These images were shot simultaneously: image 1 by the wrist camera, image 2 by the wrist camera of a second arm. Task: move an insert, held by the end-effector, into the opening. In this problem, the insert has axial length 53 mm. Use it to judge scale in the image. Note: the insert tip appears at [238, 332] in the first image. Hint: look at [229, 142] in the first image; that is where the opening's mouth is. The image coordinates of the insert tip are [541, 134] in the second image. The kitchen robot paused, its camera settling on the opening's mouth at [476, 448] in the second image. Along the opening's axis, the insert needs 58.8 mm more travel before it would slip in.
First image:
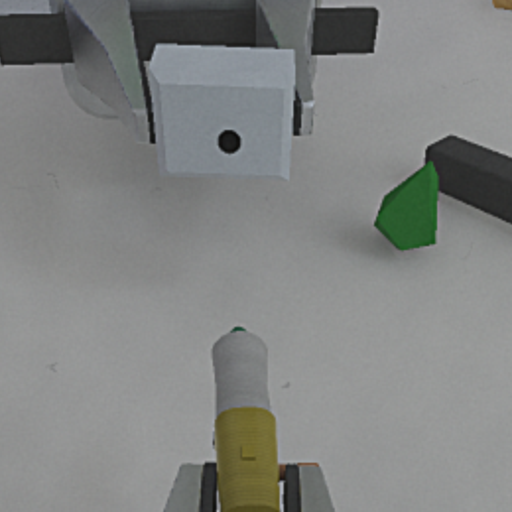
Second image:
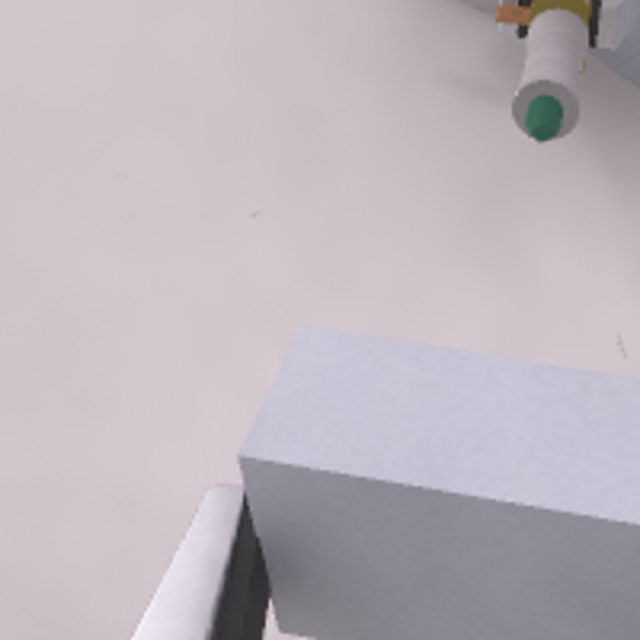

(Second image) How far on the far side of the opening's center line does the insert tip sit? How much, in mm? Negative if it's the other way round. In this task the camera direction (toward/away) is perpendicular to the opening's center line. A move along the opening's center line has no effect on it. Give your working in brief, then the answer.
The second image: leading end at [541, 134], opening at [476, 448]
The first image: leading end at [238, 332], opening at [229, 142]
Let g be the gap along the axis, d the offset away from the second image's camera, and s the offset to the right in the second image
s ≈ -2.8 mm
In the second image it looks 41.2 mm out along the axis: 0.76 g - 0.65 d - 0.01 s = 41.2
In the first image it looks 28.1 mm out along the axis: 0.41 g + 0.88 d + 0.26 s = 28.1
Solving: g = 58.8 mm, d = 5.4 mm
Answer: 5.4

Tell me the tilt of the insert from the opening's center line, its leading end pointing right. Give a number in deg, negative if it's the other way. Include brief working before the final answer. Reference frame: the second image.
Leading end at [541, 134]
30 mm back along its center line: [561, 20]
If it were straight, that would be at [574, 26]
The difference has a component of 14.6 px left
At about 6.78 px/mm, that's 14.6 / 6.78 = 2.2 mm
Its rear end leans asin(2.2 / 30) = 4° that way, so its leading end points right
Answer: 4

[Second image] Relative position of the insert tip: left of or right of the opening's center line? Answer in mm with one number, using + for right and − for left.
-2.8

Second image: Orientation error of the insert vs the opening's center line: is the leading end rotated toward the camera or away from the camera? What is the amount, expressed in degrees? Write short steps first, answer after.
Leading end at [541, 134]
30 mm back along its center line: [561, 20]
If it were straight, that would be at [574, 26]
The difference has a component of 1.4 px toward the camera
At about 6.49 px/mm, that's 1.4 / 6.49 = 0.2 mm
Its rear end leans asin(0.2 / 30) = 0° that way
Answer: 0°
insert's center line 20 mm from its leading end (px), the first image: [243, 418]
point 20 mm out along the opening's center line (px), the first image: [225, 187]
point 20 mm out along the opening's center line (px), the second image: [517, 302]
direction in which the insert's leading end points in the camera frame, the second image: [-0.12, 0.75, -0.66]
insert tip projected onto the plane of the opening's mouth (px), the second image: [435, 477]
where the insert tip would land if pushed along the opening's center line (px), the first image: [246, 164]

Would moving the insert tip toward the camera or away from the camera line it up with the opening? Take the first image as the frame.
toward
